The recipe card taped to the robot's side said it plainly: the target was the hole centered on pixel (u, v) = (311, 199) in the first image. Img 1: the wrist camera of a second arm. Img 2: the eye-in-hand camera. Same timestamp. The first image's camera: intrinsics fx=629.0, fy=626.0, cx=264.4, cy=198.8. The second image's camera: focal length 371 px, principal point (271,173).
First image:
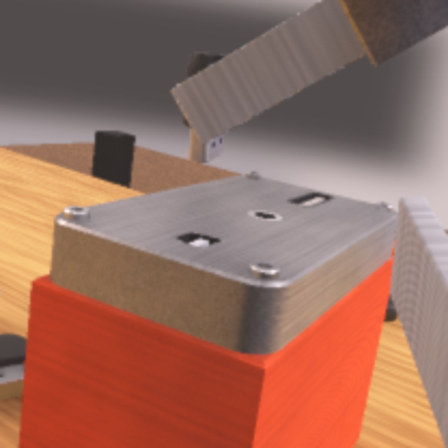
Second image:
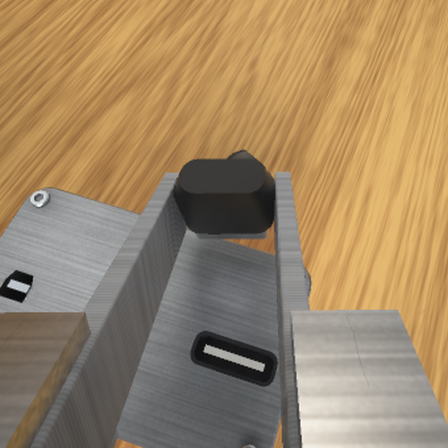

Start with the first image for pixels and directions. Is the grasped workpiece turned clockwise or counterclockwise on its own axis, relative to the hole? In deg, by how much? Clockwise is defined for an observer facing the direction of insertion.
counterclockwise, 17°

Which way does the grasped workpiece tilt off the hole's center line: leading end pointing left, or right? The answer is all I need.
right

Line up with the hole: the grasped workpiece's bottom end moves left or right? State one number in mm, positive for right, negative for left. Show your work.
Leading end at (206,156), hole at (311,199)
Gap along the axis ≈ 7.8 mm
Pushed straight in, it lands at (203,180)
Its miss has a component of 110.2 px left
Scale that way ≈ 3.14 px/mm
Offset = 110.2 / 3.14 = 35.1 mm
Final answer: 35.1

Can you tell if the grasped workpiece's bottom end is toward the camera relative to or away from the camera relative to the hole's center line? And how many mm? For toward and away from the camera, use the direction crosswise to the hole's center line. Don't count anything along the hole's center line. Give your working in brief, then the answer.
Leading end at (206,156), hole at (311,199)
Gap along the axis ≈ 7.8 mm
Pushed straight in, it lands at (203,180)
Its miss has a component of 2.2 px away from the camera
Scale that way ≈ 0.63 px/mm
Offset = 2.2 / 0.63 = 3.5 mm
Final answer: away, 3.5 mm
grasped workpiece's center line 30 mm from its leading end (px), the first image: (212,60)
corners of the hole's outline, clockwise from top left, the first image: (288,201), (314,192), (333,197), (308,206)
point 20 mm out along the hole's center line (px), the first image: (322,137)
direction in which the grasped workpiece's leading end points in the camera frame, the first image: [-0.08, 0.97, 0.24]
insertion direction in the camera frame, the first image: [-0.15, 0.96, 0.21]
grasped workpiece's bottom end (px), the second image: (232,229)
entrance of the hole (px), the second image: (233,357)
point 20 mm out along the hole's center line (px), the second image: (230,356)
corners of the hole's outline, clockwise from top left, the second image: (200,333), (275,357), (268,384), (191,358)
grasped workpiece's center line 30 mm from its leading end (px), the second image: (223,179)
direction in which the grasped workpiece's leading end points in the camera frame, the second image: [-0.01, 0.52, 0.85]
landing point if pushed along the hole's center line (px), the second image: (233,237)

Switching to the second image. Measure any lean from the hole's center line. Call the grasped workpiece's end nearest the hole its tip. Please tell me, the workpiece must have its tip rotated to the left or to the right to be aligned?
To the left.
